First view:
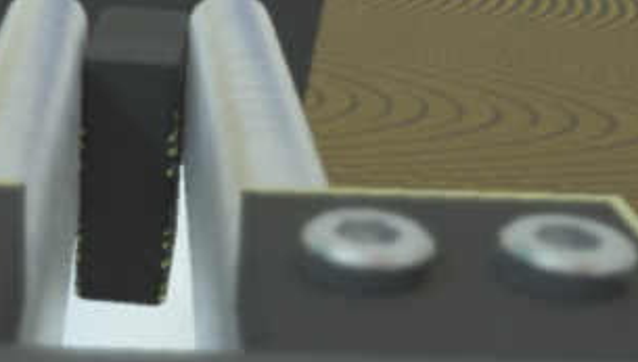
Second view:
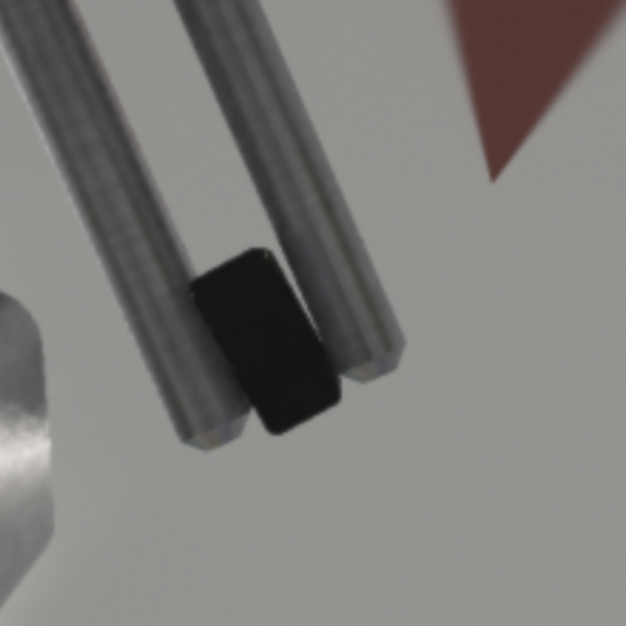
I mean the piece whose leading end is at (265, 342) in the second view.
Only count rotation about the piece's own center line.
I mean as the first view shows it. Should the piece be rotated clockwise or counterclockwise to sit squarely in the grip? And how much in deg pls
5.1° counterclockwise
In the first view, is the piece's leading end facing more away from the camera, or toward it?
away
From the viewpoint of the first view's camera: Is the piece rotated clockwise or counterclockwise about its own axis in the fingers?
clockwise
